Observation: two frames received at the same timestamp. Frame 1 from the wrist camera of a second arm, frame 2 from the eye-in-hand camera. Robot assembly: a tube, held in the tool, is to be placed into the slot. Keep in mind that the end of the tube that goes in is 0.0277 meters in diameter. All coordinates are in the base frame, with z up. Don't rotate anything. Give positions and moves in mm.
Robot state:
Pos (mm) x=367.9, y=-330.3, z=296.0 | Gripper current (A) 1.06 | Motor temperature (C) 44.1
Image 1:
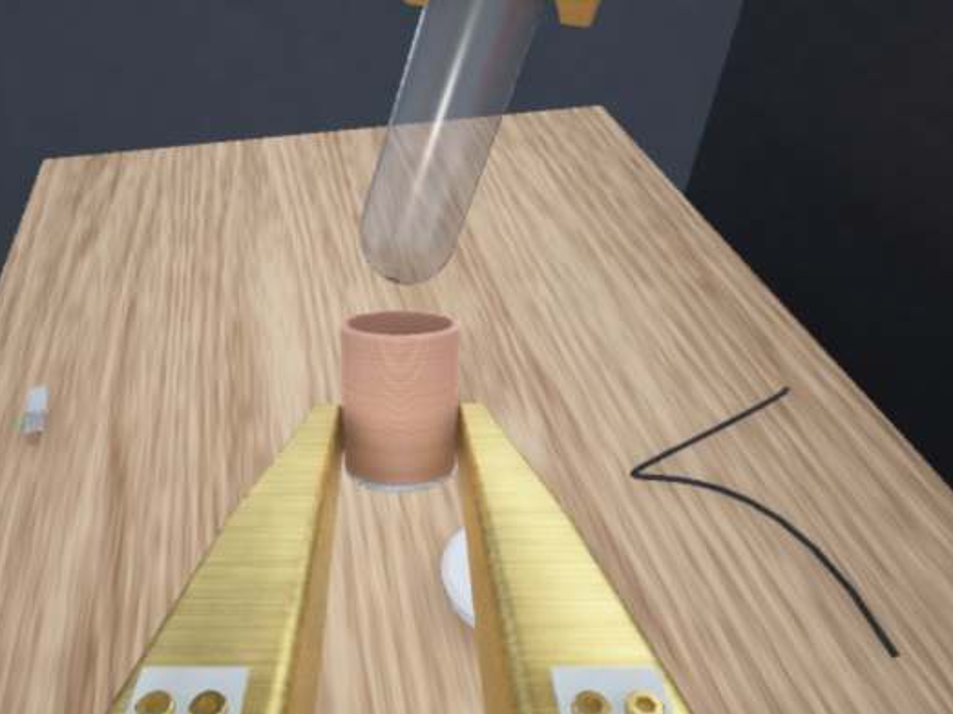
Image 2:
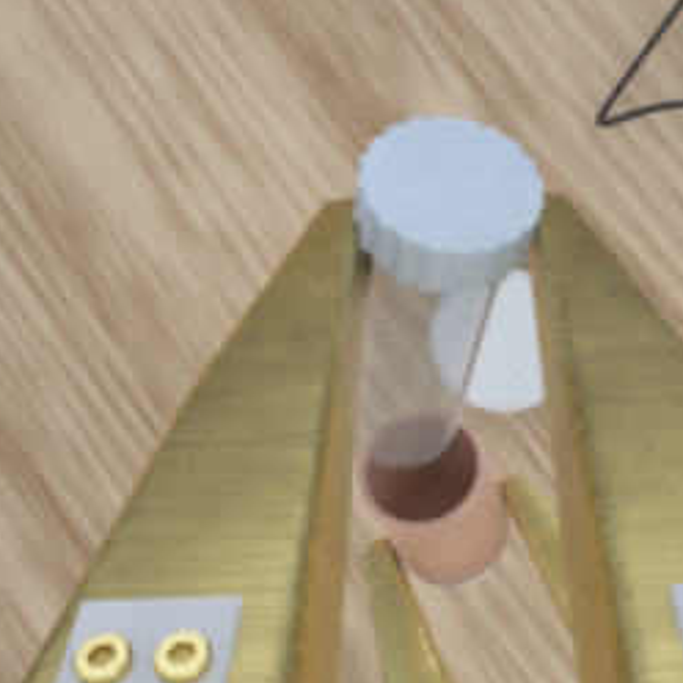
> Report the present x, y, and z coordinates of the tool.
x=367.9, y=-330.3, z=296.0
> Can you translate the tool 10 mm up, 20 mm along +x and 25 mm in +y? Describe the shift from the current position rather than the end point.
x=20.0, y=25.0, z=10.0
